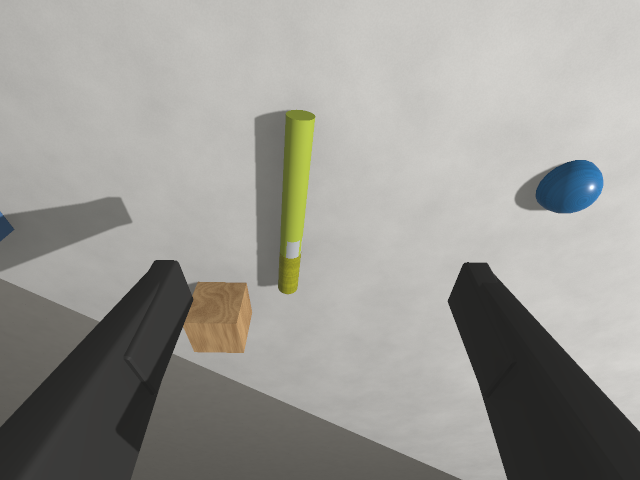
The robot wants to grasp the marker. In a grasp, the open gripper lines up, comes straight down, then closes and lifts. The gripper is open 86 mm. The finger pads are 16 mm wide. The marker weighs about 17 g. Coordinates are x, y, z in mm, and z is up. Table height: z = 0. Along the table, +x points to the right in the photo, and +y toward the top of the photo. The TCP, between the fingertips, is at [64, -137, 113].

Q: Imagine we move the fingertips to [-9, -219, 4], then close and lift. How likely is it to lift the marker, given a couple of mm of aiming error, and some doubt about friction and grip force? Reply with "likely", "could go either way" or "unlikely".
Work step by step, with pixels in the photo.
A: Open fingertips: [167, 246] and [281, 246]
Their height above the table: 4 mm
Way in: a finger hits the marker at [289, 258].
Answer: unlikely

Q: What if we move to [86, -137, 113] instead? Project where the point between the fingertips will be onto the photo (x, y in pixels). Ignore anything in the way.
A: [389, 282]

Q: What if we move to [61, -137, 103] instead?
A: [313, 260]
